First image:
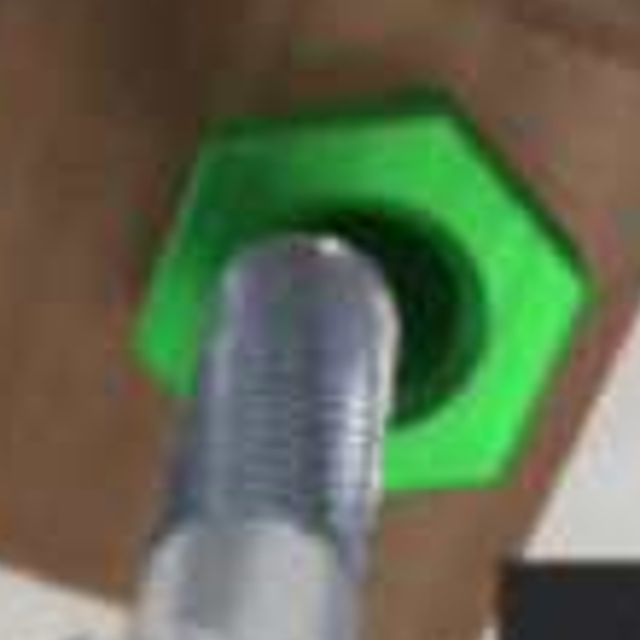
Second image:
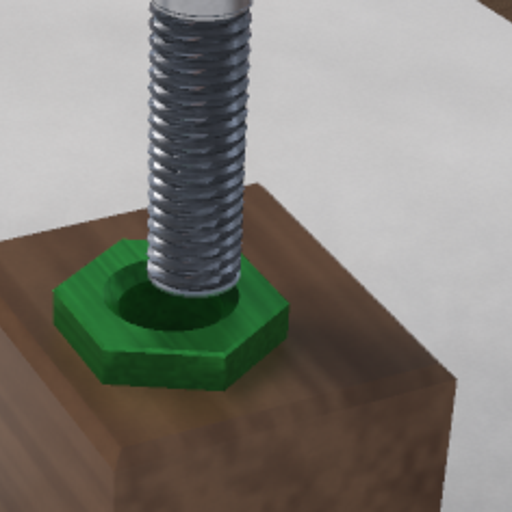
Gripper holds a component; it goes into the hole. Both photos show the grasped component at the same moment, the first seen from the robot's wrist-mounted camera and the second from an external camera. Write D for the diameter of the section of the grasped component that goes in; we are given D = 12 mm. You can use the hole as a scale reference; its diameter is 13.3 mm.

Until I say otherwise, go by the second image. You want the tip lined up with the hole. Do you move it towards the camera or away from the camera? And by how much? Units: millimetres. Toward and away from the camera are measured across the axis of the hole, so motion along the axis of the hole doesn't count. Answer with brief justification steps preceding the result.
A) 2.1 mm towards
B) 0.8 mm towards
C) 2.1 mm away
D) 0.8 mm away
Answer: The second image: tip at (193, 276), hole at (171, 293)
The first image: tip at (301, 316), hole at (356, 317)
Let g be the gap along the axis, d the offset away from the second image's camera, and s the offset to the right in the second image
s ≈ 2.7 mm
In the second image it looks 2.2 mm out along the axis: 0.85 g + 0.53 d = 2.2
In the first image it looks -3.4 mm across the axis (right is positive): -0.7 d - 0.72 s = -3.4
Solving: g = 1.3 mm, d = 2.1 mm
Final answer: A

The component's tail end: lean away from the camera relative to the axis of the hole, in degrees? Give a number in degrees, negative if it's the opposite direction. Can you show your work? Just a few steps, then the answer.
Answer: Tip at (193, 276)
30 mm back along its center line: (199, 42)
If it were straight, that would be at (200, 47)
The difference has a component of 5.5 px away from the camera
At about 4.0 px/mm, that's 5.5 / 4.0 = 1.4 mm
Its tail end leans asin(1.4 / 30) = 3° that way, so its tip points towards the camera
Final answer: 3
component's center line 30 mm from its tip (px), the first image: (256, 561)
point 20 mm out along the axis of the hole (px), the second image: (174, 145)
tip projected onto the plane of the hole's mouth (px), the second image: (193, 285)
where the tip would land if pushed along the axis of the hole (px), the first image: (302, 307)

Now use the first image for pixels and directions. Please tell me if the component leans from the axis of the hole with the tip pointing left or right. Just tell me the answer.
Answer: right

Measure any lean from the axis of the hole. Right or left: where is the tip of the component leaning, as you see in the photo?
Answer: right

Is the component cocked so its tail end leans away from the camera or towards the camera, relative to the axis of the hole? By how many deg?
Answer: away, 2 degrees

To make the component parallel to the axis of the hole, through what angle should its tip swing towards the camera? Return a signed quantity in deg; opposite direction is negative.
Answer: -2
